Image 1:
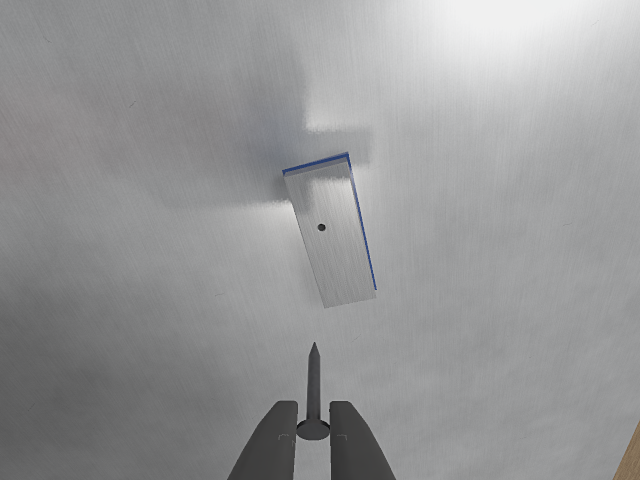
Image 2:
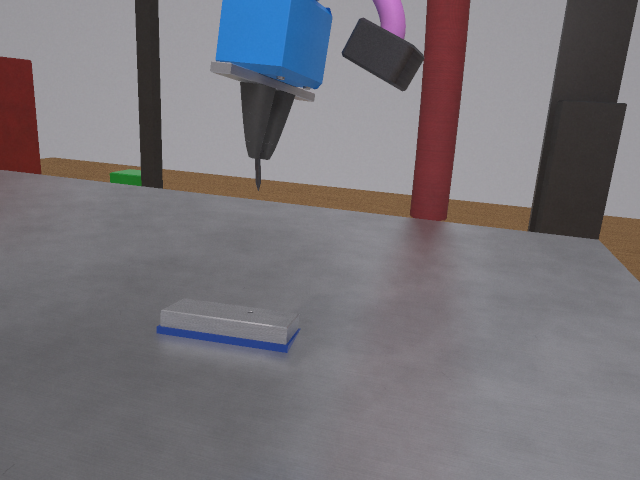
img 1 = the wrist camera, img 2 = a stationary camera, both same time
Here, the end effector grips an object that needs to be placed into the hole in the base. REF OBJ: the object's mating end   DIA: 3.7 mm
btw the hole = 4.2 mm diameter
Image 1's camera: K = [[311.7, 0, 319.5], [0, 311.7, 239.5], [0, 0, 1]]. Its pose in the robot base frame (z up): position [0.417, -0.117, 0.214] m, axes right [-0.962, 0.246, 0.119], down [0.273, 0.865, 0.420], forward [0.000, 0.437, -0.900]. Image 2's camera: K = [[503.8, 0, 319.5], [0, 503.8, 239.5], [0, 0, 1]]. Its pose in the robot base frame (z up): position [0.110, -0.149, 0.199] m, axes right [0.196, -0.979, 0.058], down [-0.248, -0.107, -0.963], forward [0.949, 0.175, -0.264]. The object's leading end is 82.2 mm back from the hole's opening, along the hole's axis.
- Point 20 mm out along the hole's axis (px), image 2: [252, 283]
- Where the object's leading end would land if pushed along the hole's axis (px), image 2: [250, 310]
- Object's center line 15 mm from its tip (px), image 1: [313, 387]
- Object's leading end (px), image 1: [314, 342]
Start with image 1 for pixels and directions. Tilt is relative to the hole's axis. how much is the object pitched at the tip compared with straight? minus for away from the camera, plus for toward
+5°
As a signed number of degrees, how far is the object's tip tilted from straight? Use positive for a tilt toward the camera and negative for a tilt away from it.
+5°
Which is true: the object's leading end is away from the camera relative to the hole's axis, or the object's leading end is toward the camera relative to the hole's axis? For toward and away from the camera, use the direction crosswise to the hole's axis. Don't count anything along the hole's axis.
Away
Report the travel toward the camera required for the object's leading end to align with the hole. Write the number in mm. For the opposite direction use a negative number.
1
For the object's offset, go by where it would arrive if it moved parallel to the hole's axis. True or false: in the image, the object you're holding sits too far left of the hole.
True
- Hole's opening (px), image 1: [321, 227]
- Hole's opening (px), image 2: [250, 312]
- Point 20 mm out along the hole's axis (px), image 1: [321, 245]
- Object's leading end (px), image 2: [258, 191]
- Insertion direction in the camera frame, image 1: [0.00, -0.45, 0.89]
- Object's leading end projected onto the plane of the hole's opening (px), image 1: [317, 230]
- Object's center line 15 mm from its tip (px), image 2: [258, 168]
